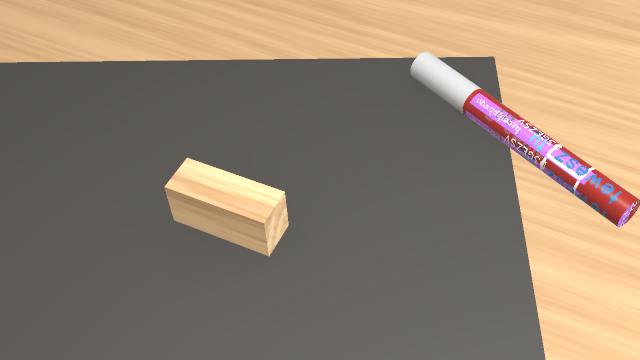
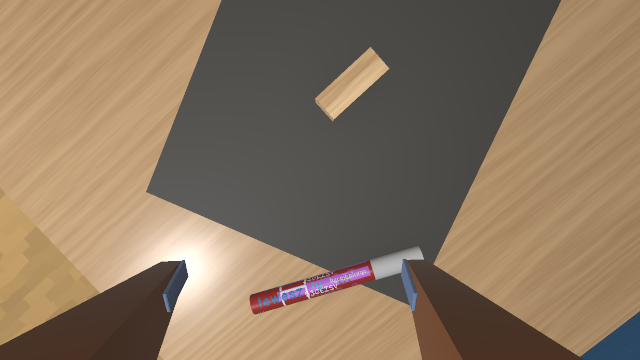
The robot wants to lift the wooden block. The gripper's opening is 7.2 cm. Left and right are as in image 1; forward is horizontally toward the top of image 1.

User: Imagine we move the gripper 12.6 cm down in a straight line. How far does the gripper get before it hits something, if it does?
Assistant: All the way
